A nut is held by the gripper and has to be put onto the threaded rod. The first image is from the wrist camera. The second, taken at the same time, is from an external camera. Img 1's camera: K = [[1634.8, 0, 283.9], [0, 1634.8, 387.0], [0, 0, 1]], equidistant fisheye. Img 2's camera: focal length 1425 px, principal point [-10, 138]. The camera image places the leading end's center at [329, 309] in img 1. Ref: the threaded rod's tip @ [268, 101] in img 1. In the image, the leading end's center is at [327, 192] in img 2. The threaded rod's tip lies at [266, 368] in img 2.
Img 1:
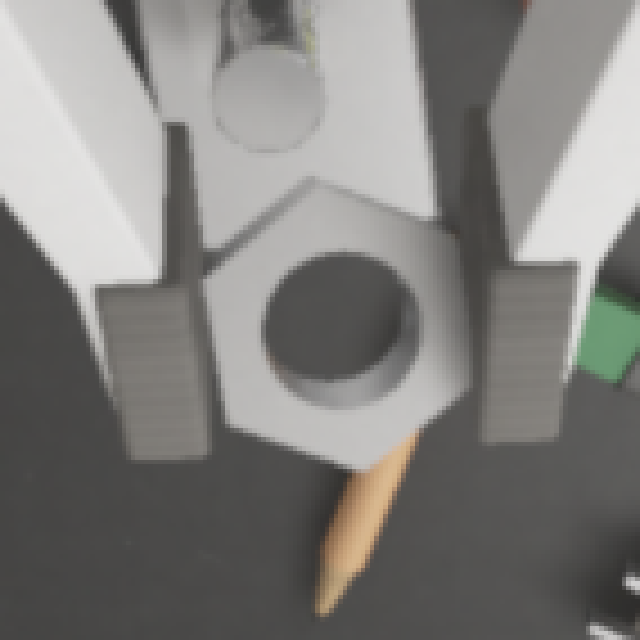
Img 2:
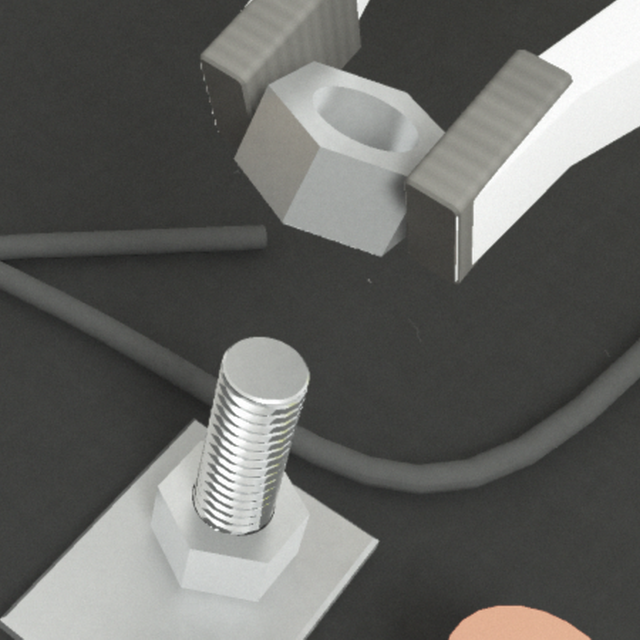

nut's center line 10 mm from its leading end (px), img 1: [338, 325]
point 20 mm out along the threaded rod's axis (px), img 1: [267, 151]
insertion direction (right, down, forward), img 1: [0.00, -0.47, 0.88]
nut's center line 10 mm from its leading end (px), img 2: [355, 138]
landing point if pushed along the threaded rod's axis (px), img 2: [270, 411]
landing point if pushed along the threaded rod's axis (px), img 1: [318, 148]

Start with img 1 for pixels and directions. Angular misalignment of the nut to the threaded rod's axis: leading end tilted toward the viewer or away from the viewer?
away

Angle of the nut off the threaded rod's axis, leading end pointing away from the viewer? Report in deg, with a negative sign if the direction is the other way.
+15.7

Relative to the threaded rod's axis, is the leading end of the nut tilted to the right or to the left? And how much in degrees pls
left, 3.9°

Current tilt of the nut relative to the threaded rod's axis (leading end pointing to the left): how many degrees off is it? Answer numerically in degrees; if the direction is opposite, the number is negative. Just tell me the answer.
+3.9

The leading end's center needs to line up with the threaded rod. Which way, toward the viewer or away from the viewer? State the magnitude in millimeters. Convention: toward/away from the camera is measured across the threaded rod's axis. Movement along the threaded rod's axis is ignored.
toward, 6.9 mm

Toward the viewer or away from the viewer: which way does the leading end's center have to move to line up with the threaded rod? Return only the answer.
toward
